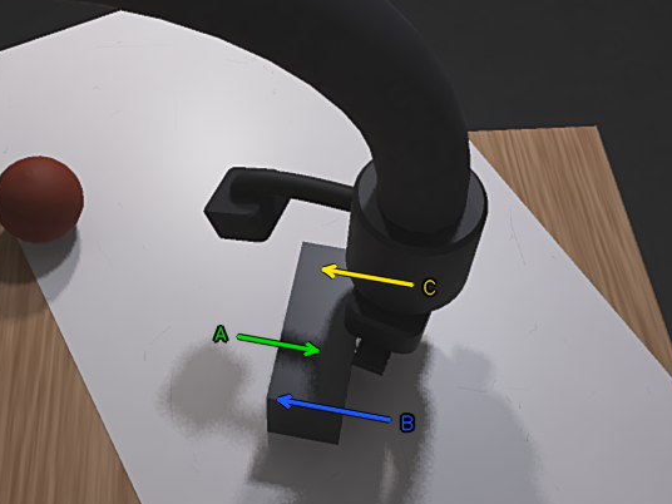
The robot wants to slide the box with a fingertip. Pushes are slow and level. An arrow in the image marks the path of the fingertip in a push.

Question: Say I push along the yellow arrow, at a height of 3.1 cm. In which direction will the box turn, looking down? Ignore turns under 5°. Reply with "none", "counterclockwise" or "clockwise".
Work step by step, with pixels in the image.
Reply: The push goes from (411, 284) to (324, 269).
In the image, it goes mostly left.
The center of mass is at (320, 340). Projected to the push's height, it's at (320, 335).
The push's line passes above the center of mass.
Pushing left, above the center of mass, turns it counterclockwise.
Answer: counterclockwise
